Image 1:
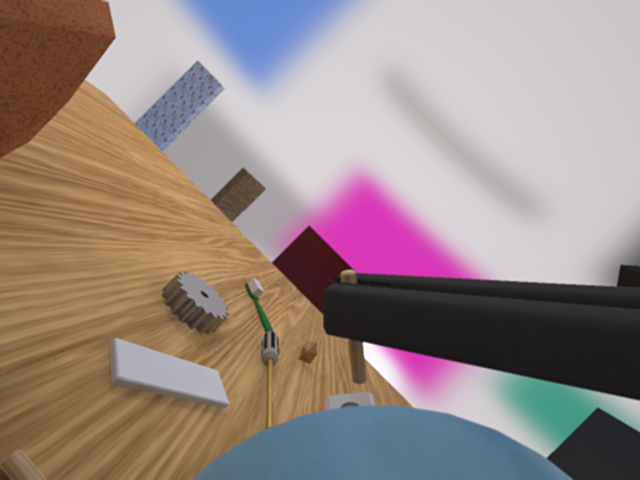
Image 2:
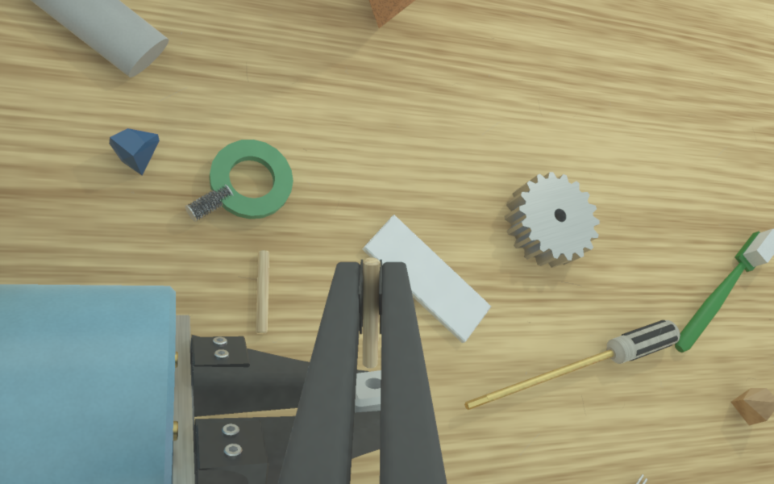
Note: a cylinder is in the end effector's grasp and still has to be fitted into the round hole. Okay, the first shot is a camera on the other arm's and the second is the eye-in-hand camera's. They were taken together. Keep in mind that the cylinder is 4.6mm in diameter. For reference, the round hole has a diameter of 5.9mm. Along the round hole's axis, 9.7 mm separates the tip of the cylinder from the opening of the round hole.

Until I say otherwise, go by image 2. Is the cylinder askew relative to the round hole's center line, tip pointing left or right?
Right
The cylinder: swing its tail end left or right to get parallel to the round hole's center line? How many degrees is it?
Right, 2°
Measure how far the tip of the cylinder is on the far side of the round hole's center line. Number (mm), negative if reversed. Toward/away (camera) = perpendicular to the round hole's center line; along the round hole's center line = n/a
-4.8
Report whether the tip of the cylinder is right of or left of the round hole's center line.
Left
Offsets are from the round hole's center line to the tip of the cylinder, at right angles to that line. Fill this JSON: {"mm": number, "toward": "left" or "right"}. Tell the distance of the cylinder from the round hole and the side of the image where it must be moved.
{"mm": 1.6, "toward": "right"}
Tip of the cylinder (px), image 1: [359, 381]
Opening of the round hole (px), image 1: [349, 407]
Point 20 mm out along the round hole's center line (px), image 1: [342, 346]
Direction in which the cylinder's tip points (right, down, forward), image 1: [0.11, 0.99, 0.10]
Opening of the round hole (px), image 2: [374, 383]
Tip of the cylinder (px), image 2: [370, 364]
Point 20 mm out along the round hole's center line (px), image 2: [377, 327]
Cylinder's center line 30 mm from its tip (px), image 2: [371, 274]
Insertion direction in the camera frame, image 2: [-0.06, 0.93, 0.37]
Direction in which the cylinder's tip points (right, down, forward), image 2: [-0.02, 0.92, 0.39]
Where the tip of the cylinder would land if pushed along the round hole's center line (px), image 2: [368, 392]
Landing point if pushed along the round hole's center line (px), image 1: [363, 411]
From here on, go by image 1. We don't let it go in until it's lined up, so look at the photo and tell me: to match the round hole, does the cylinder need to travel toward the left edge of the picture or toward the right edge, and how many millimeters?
Toward the left edge, 4.1 mm
